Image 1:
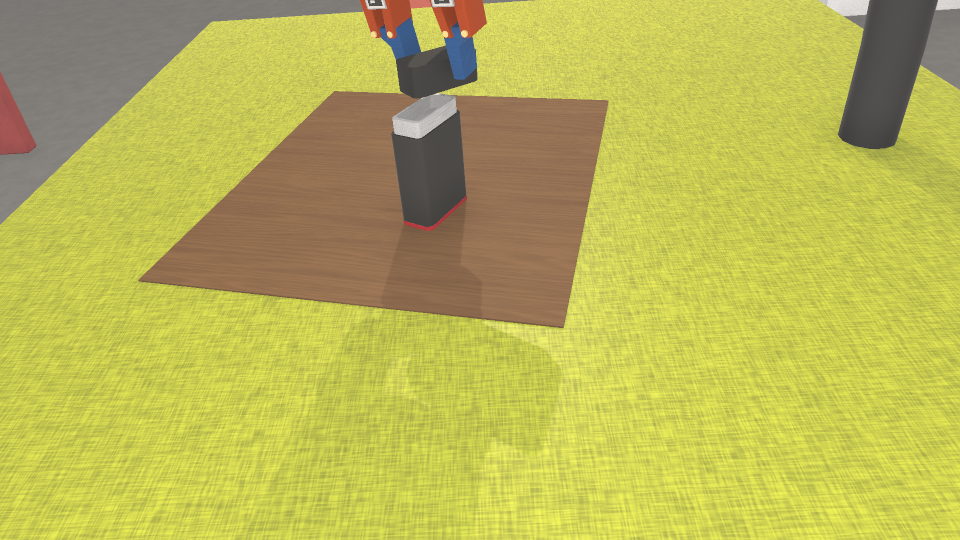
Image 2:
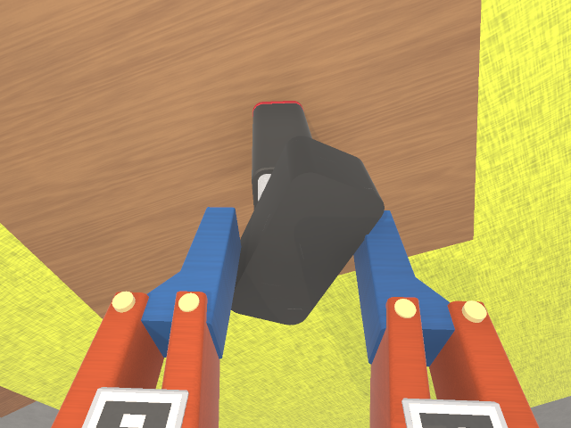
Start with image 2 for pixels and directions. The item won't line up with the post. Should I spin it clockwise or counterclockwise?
Spin it 25.1° counterclockwise.
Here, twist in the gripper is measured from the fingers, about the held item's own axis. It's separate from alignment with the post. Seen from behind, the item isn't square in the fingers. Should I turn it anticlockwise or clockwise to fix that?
anticlockwise
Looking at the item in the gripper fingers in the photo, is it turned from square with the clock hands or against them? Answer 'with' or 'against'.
with
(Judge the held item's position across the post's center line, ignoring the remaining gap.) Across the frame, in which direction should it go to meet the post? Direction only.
left
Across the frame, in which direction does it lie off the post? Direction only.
right
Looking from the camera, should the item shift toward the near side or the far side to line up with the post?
Far side
